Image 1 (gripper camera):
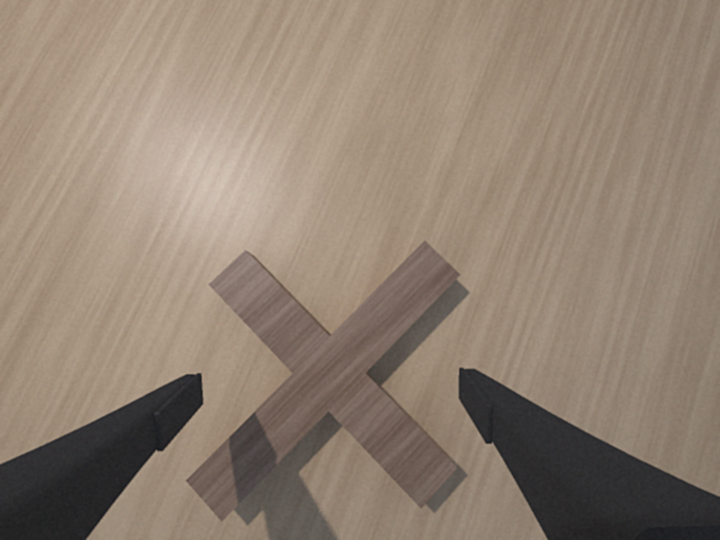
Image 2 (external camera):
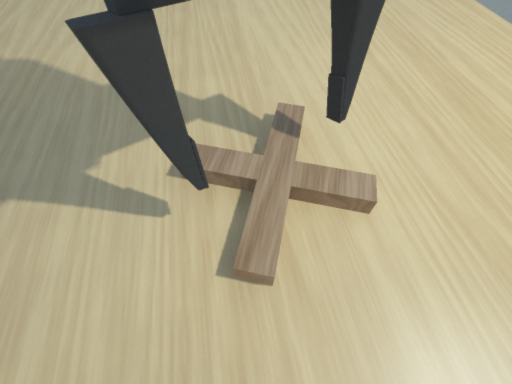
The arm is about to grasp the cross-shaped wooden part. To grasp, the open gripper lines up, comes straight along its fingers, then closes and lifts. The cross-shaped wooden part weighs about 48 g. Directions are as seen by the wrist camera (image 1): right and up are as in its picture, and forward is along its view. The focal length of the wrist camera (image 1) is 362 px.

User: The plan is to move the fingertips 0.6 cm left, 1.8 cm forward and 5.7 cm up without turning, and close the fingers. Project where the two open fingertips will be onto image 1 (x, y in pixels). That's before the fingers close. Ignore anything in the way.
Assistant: (207, 239) and (433, 236)

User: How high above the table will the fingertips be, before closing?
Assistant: 2.5 cm

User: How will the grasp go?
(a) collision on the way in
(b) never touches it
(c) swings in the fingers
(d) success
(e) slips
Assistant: b
